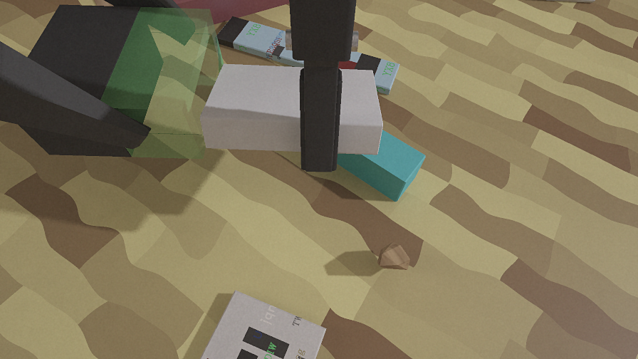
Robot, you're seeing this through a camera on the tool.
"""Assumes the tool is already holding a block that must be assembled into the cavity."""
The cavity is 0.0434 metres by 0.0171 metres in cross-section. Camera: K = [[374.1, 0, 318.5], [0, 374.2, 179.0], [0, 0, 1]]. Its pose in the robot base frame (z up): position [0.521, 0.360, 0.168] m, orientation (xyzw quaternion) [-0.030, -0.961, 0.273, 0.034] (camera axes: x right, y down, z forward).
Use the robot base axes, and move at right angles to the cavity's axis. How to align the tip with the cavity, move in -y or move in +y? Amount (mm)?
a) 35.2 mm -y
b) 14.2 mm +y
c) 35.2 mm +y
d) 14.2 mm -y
d
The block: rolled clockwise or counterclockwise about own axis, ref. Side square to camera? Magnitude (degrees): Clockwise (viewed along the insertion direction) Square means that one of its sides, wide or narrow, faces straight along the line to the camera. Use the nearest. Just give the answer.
32° counterclockwise
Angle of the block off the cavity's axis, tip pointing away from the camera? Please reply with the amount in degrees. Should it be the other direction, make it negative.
0
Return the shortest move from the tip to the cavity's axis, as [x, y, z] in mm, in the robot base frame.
[-1.5, -14.2, -3.6]
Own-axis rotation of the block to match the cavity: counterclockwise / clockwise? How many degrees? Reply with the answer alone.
16° counterclockwise
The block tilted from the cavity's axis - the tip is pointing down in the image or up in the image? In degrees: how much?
1° up
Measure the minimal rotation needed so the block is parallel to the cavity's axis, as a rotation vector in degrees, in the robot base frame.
[0, 1, 0]
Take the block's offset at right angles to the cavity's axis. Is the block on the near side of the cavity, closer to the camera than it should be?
Yes
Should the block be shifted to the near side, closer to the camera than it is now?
No
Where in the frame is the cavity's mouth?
[206, 83]
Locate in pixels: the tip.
[215, 103]
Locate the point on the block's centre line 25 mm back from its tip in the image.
[280, 105]
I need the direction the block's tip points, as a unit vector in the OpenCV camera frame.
[-1.00, -0.04, -0.02]
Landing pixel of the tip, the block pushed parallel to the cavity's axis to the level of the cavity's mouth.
[197, 102]
